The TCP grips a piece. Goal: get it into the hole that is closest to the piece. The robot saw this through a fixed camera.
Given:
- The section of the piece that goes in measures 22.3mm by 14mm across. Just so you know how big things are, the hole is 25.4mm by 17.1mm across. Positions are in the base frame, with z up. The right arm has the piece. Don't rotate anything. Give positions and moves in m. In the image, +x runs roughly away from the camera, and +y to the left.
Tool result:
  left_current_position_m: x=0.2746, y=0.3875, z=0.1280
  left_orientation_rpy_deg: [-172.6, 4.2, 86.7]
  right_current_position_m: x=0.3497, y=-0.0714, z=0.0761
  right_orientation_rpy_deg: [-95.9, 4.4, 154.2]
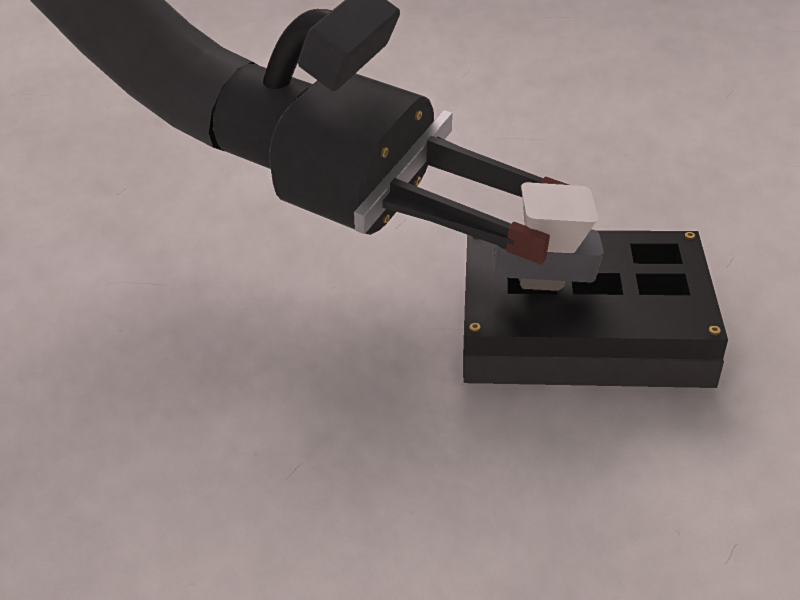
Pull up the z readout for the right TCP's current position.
0.0761 m
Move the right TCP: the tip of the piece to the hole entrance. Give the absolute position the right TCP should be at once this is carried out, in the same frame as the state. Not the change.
x=0.3534, y=-0.0679, z=0.0721
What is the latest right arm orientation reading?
[-95.9, 4.4, 154.2]
